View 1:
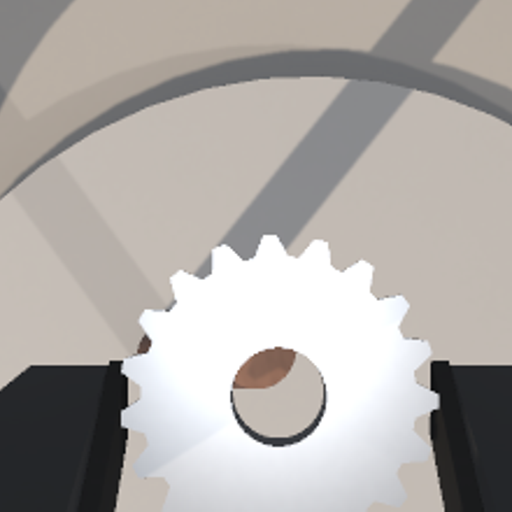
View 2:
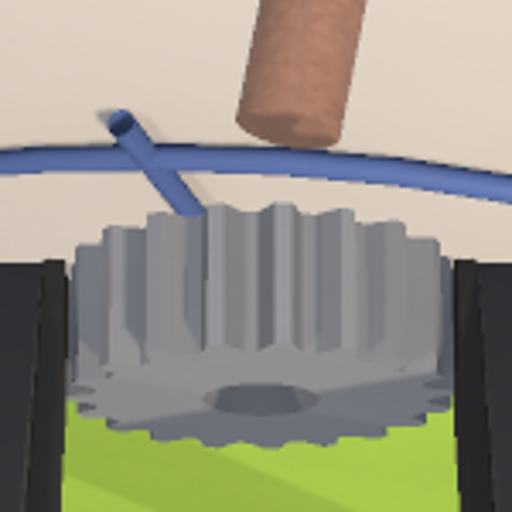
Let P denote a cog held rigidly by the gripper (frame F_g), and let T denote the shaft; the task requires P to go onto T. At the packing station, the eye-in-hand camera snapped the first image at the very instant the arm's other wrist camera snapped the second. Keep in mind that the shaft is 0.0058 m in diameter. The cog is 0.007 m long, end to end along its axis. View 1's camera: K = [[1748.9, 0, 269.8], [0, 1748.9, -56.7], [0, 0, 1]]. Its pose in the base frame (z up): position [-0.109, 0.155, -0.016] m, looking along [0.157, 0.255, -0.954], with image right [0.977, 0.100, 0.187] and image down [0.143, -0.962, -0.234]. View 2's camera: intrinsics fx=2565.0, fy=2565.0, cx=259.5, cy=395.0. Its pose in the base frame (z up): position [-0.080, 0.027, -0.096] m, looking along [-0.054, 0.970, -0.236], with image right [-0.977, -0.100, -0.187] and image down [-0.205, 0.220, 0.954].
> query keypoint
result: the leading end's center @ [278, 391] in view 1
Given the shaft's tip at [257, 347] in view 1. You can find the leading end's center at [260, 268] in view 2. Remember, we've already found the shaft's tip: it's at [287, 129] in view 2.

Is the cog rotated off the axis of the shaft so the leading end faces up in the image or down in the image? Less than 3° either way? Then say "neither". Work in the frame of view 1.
neither
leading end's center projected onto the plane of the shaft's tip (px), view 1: [254, 389]
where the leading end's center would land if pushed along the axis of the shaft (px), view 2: [292, 110]
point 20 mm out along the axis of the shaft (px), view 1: [316, 343]

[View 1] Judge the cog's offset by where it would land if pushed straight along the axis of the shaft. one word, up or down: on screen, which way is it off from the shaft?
down

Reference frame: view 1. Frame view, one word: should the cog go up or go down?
up
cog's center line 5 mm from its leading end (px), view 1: [278, 394]
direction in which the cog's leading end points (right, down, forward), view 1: [0.00, 0.20, 0.98]

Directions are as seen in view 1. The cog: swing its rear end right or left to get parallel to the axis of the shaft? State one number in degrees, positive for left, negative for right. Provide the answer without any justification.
-11

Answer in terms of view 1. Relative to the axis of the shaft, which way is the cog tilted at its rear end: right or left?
left
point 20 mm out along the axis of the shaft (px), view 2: [217, 482]
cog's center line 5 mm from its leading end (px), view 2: [260, 359]

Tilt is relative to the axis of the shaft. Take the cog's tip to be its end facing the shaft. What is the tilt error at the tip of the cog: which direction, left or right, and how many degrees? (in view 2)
Left, 11°
